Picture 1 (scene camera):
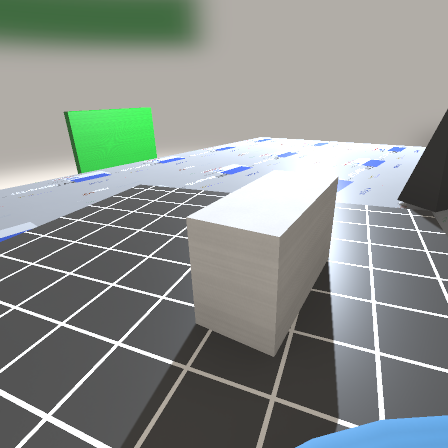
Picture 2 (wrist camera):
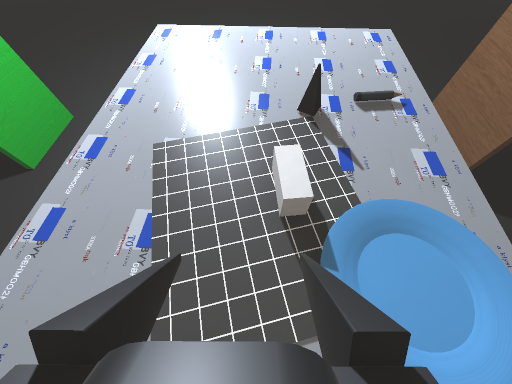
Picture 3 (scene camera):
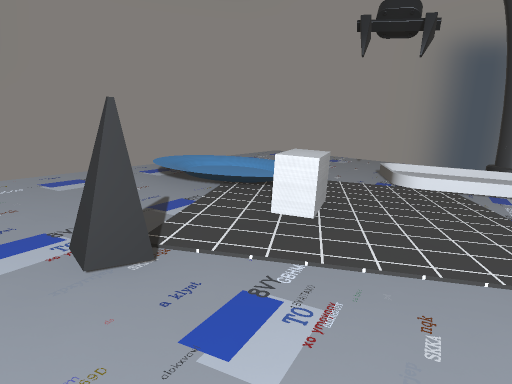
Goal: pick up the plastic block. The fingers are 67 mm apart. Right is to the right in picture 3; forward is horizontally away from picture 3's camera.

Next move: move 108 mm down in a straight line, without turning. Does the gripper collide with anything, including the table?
No.
